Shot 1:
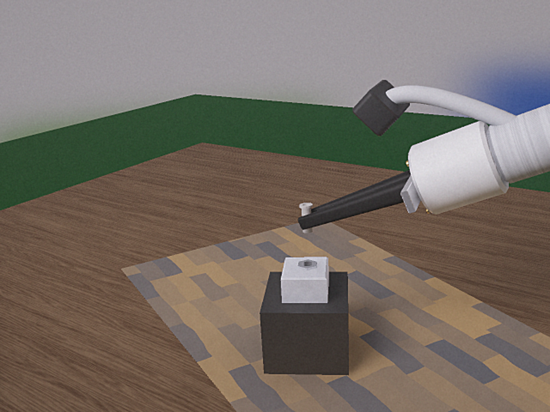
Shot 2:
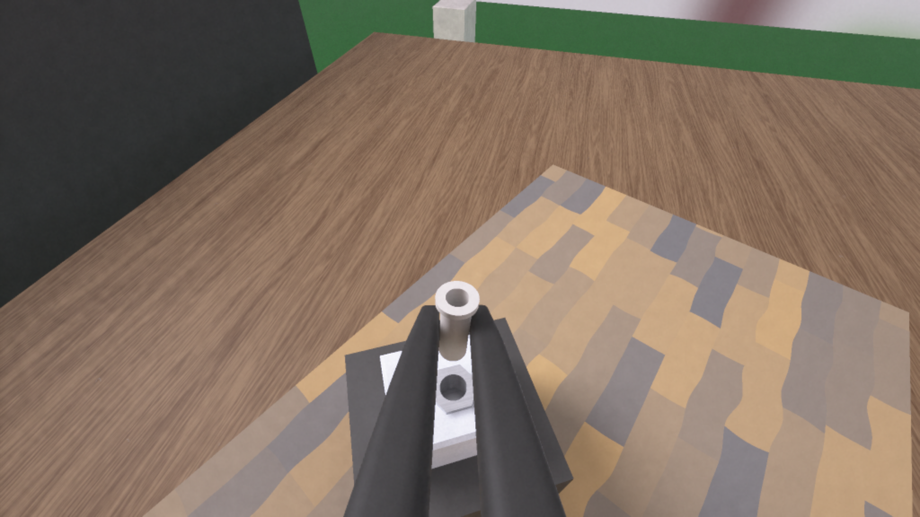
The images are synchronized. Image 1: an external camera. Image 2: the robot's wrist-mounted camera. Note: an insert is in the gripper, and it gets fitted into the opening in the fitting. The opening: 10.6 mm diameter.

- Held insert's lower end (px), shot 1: [307, 231]
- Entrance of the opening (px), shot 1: [307, 263]
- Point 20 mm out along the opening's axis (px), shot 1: [306, 244]
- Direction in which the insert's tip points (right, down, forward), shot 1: [0.08, 0.96, 0.28]
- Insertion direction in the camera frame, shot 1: [0.05, 0.94, 0.34]
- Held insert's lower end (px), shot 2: [452, 348]
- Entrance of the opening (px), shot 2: [453, 387]
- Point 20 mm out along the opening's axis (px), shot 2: [453, 363]
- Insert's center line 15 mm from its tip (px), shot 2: [455, 321]
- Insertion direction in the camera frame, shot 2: [-0.01, 0.68, 0.74]
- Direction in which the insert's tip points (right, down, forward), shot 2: [-0.07, 0.71, 0.70]
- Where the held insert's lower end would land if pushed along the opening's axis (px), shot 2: [453, 391]
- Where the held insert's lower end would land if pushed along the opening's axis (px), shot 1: [309, 264]
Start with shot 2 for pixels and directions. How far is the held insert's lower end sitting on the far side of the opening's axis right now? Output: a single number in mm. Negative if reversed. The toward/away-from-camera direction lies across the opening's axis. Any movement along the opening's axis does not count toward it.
-2
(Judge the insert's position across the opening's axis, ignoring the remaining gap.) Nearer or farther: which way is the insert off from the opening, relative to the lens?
Nearer
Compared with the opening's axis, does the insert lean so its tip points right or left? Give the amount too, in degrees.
3 degrees left
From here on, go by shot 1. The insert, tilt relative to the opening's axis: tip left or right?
Right
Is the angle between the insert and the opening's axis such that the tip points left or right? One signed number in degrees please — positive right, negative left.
2
